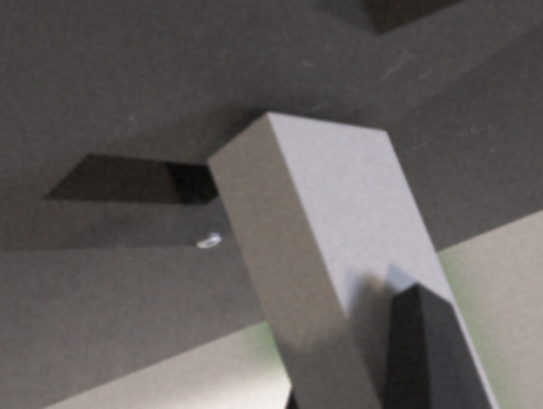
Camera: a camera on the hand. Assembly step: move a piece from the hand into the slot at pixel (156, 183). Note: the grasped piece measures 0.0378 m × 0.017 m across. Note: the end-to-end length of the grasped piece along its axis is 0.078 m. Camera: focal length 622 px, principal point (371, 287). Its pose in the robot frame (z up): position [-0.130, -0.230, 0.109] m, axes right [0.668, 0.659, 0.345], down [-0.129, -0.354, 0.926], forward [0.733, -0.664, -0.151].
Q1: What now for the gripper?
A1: Swing the piece's tail end 2.1° towards the camera, pivoting on its leading end. Shift the piece 30.6 mm left and 3.7 mm away from the camera. Then slide it straight in.
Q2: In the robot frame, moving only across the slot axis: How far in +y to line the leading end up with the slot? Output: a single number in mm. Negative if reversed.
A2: -22.2
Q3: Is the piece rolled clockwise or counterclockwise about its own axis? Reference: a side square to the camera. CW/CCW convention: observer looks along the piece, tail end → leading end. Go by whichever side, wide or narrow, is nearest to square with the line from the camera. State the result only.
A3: Counterclockwise
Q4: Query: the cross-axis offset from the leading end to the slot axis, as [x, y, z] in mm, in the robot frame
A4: [-21.4, -22.2, 0.0]
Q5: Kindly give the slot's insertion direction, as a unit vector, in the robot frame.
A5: [0.00, 0.00, -1.00]
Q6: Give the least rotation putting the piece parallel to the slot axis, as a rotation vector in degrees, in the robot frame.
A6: [-1, -2, 0]
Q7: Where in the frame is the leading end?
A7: (303, 142)
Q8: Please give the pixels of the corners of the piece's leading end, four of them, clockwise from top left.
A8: (210, 156), (266, 111), (381, 130), (330, 164)
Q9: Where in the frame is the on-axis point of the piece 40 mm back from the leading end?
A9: (374, 325)
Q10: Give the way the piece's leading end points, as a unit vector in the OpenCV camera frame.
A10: [-0.36, -0.92, 0.11]
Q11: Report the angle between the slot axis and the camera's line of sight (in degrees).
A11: 66.6°
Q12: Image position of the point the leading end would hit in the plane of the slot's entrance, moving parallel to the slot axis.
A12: (299, 132)
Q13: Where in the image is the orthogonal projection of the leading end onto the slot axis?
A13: (159, 193)
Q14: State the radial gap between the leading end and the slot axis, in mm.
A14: 30.9 mm
